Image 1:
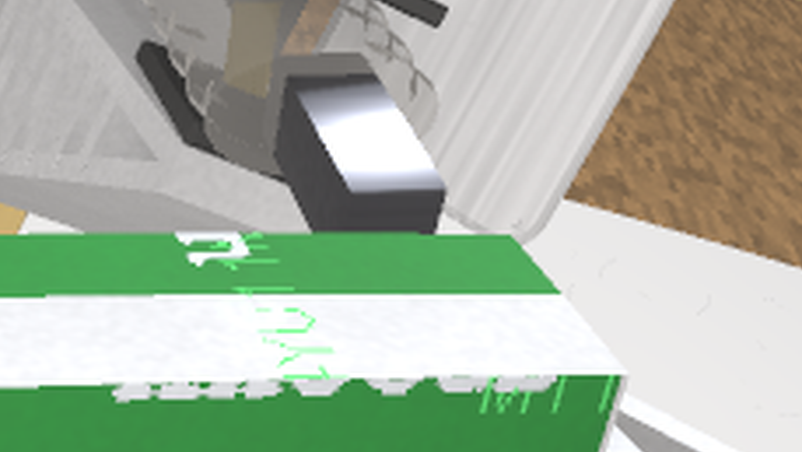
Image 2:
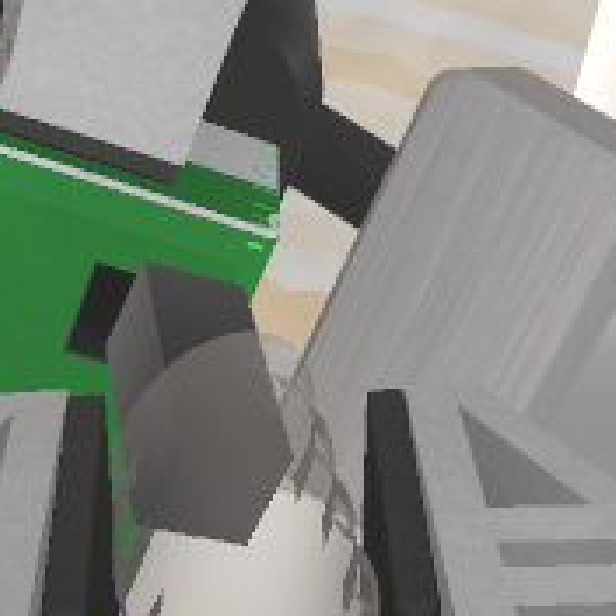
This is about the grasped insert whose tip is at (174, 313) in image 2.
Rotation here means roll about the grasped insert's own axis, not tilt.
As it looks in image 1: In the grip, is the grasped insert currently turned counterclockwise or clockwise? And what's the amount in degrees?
24 degrees counterclockwise
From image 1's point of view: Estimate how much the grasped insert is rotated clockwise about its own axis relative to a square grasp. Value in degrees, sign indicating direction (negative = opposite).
-24
